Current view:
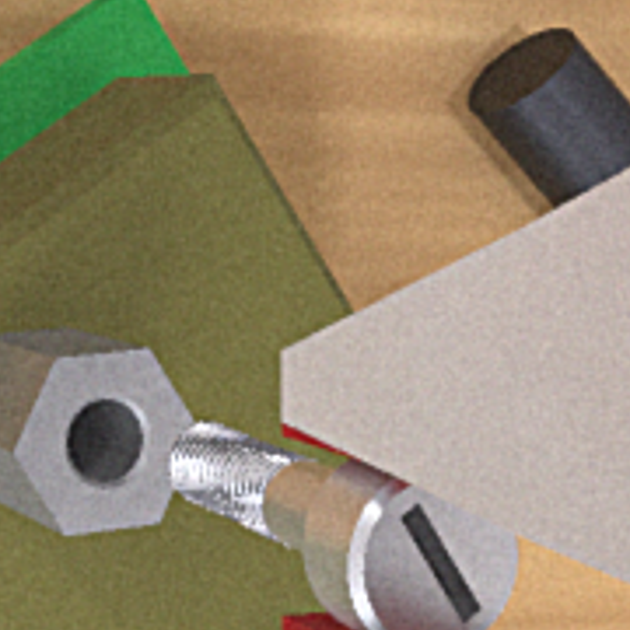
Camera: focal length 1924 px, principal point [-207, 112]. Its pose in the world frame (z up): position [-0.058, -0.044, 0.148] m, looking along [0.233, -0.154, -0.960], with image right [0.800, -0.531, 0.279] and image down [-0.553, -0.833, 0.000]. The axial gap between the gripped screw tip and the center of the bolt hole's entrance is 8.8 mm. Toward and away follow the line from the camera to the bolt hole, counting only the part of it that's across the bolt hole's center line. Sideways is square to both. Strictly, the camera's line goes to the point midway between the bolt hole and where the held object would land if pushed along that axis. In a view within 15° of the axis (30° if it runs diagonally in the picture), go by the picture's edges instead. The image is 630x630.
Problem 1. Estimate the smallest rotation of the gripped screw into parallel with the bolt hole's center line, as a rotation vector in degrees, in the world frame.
[0, 2, 0]

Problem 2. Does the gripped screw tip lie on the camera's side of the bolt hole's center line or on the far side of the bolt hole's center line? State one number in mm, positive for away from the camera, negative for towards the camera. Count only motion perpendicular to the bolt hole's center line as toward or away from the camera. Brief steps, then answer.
Tip at [202, 460], bolt hole at [107, 441]
Gap along the axis ≈ 8.8 mm
Pushed straight in, it lands at [137, 437]
Its miss has a component of 26.5 px away from the camera
Scale that way ≈ 13.94 px/mm
Offset = 26.5 / 13.94 = 1.9 mm
Answer: 1.9

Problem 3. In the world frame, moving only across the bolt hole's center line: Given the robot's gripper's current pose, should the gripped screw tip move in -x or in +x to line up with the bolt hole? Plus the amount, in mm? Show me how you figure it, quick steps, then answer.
Move down in the image ≈ 0.9 mm, along [-0.81, -0.58, 0.00]
Move away from the camera ≈ -1.9 mm, along [0.58, -0.81, 0.00]
x: 0.9 × -0.81 + -1.9 × 0.58 = -1.8 mm
Answer: 1.8 mm -x

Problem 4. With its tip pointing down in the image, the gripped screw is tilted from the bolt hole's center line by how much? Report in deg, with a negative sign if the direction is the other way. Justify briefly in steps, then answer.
Tip at [202, 460]
20 mm back along its center line: [384, 539]
If it were straight, that would be at [392, 529]
The difference has a component of 12.1 px down in the image
At about 19.77 px/mm, that's 12.1 / 19.77 = 0.6 mm
Its tail end leans asin(0.6 / 20) = 2° that way, so its tip points up in the image
Answer: -2

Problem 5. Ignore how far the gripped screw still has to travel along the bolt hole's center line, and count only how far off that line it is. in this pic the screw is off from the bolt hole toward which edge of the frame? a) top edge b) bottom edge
a

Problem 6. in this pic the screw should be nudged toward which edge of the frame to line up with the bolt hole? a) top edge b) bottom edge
b

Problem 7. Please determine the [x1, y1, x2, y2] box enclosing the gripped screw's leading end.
[166, 421, 238, 500]

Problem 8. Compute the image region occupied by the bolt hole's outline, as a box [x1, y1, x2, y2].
[69, 399, 145, 483]

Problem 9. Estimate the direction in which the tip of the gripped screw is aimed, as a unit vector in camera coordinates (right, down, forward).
[-0.26, -0.02, 0.97]

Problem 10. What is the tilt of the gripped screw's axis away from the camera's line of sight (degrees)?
29

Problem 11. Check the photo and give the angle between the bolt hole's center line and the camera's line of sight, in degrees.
27

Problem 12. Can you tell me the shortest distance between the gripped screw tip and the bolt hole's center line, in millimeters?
2.1
